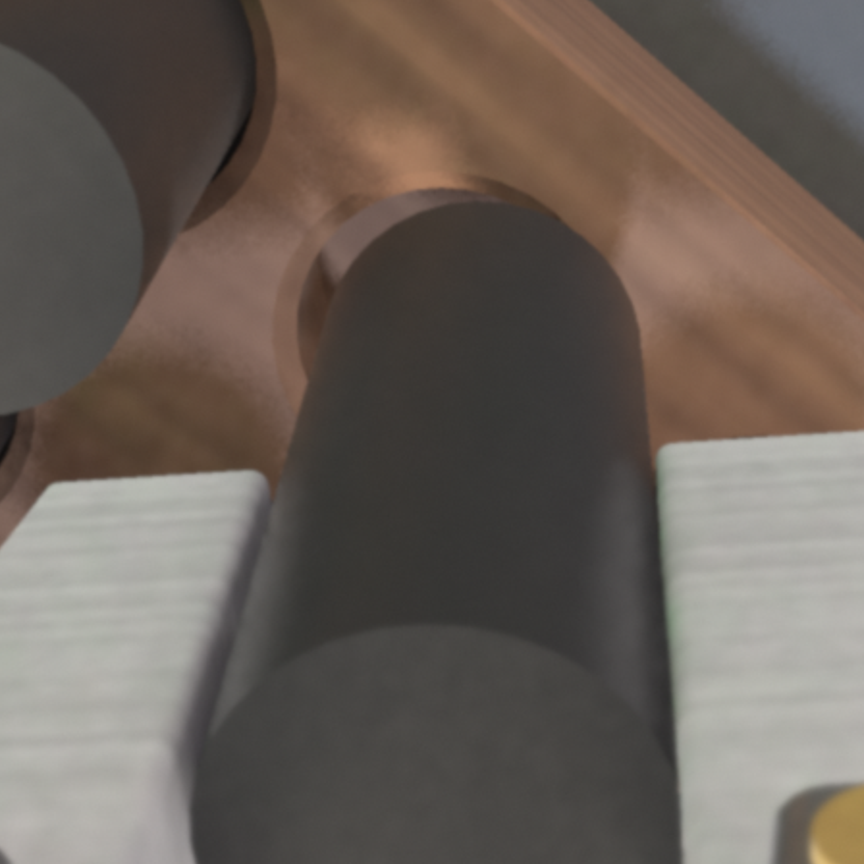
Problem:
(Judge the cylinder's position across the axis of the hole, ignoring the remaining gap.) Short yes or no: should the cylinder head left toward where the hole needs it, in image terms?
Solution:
Yes

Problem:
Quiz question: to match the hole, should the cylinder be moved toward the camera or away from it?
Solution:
Away from it

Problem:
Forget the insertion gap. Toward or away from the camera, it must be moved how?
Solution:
Away from the camera

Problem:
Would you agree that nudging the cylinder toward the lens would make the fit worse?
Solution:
Yes
